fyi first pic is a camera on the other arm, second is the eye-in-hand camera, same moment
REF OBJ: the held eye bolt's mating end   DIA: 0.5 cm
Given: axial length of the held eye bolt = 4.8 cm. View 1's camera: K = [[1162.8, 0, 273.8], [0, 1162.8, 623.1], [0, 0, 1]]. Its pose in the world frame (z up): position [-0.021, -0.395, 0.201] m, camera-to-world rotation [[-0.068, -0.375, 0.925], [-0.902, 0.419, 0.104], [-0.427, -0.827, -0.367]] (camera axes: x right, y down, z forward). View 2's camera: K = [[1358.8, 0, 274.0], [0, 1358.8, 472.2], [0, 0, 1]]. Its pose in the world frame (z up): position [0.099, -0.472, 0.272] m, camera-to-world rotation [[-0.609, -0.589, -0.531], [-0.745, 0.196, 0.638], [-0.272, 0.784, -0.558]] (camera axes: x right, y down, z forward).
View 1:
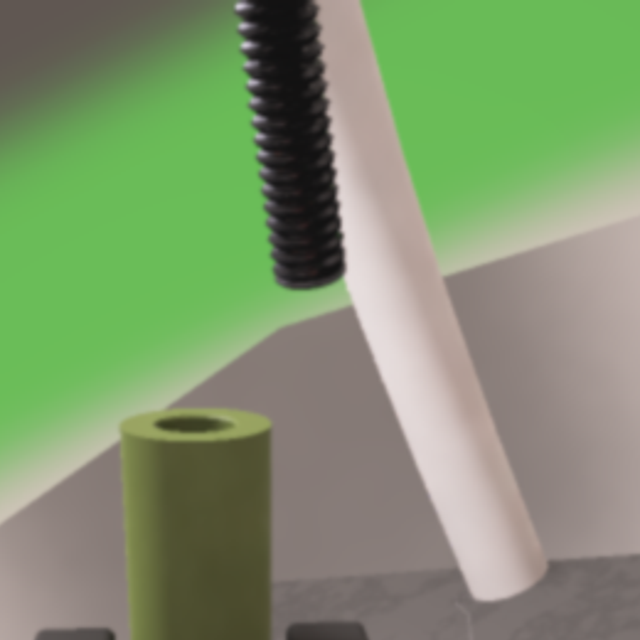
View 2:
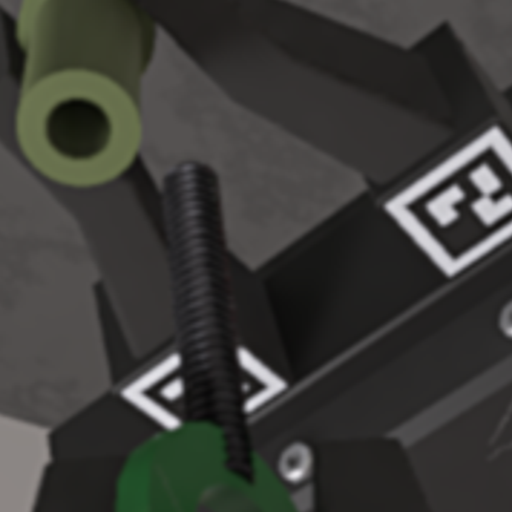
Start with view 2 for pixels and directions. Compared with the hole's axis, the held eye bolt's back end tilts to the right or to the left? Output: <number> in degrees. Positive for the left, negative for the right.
-4

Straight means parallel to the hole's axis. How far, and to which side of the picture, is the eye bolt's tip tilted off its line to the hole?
4° to the left

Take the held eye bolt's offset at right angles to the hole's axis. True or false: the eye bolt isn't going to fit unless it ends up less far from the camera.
False

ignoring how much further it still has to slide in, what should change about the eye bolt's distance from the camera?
make it farther

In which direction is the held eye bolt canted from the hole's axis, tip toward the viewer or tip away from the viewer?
Toward

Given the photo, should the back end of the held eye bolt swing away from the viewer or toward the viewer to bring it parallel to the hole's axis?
Toward
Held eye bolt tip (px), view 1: (310, 276)
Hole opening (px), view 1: (195, 423)
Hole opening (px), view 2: (79, 129)
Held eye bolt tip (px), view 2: (190, 180)
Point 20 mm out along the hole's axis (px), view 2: (69, 238)
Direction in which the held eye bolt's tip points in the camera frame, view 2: [-0.11, -0.84, 0.54]
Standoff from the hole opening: 10.9 mm
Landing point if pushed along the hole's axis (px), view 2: (187, 125)
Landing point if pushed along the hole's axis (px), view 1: (309, 440)

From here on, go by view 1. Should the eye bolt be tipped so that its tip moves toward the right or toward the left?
Its tip should move toward the left.

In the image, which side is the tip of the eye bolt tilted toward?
Right

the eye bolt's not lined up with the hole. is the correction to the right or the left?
to the left

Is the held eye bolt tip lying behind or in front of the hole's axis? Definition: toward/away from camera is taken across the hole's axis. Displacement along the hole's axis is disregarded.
In front

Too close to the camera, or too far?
Too close.
